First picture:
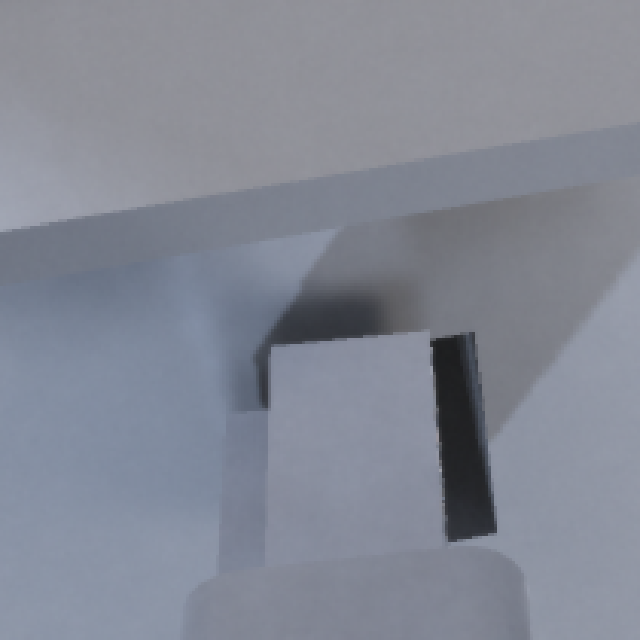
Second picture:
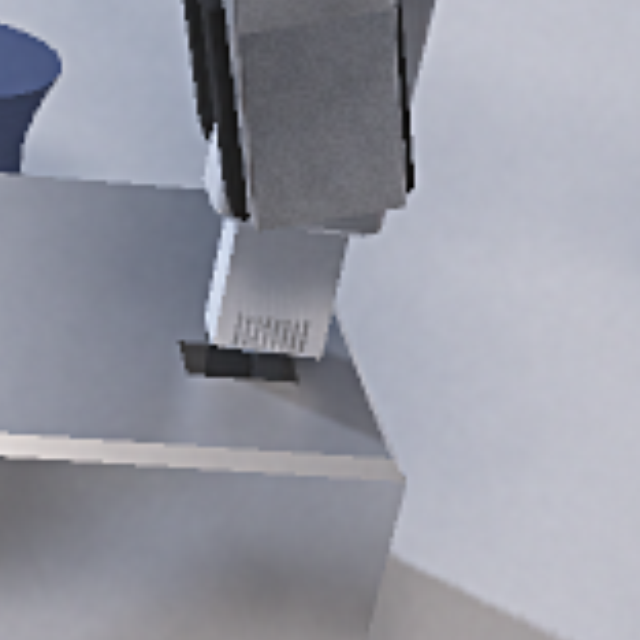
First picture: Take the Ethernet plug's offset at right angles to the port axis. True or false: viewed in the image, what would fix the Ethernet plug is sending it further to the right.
True

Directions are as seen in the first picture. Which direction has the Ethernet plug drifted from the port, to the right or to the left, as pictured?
It has drifted to the left.

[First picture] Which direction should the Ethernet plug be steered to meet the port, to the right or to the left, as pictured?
It should be steered to the right.

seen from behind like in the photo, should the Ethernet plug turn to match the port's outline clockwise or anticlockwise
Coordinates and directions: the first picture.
anticlockwise

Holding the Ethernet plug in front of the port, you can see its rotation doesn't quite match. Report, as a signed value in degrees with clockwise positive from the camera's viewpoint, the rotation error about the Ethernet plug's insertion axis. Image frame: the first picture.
+1.8 degrees

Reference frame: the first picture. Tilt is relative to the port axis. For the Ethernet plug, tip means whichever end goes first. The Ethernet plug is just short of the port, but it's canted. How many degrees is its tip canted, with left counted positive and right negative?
-4.7°

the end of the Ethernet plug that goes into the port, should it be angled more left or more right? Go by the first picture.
left

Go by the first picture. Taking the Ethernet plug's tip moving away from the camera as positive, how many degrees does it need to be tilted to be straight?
-1.8°

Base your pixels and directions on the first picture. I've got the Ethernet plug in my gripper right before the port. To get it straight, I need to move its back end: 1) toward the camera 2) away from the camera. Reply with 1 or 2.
2

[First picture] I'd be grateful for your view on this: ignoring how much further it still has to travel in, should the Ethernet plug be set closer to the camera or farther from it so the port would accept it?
farther

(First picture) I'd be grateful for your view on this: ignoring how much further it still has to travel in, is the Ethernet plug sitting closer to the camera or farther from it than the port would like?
closer

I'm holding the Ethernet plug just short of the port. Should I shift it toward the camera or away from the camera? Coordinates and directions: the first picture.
I should shift it away from the camera.
